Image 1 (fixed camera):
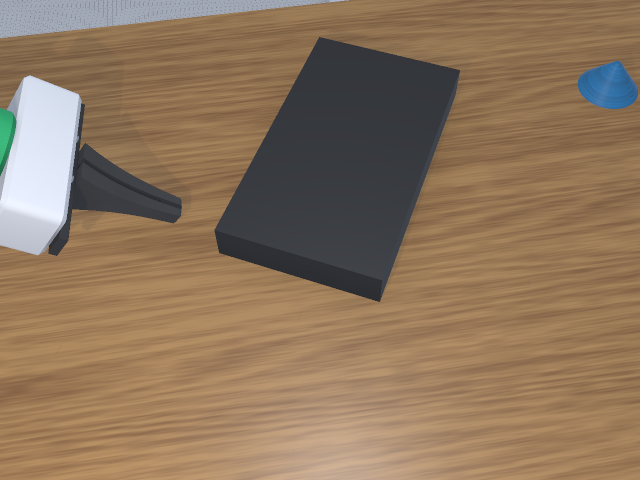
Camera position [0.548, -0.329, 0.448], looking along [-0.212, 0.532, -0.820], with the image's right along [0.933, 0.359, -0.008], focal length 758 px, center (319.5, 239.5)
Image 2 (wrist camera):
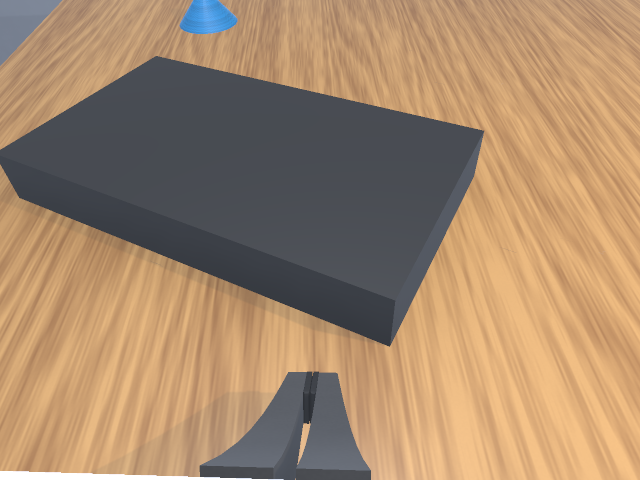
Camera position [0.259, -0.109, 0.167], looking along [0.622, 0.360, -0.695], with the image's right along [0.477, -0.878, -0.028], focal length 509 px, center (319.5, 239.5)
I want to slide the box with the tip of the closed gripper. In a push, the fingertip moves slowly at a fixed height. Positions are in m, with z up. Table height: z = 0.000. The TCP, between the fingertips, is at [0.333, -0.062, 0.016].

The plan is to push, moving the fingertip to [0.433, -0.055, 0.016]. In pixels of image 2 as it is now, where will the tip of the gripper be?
[408, 203]

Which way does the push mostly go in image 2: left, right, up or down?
up

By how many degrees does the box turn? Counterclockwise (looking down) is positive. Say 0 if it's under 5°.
24
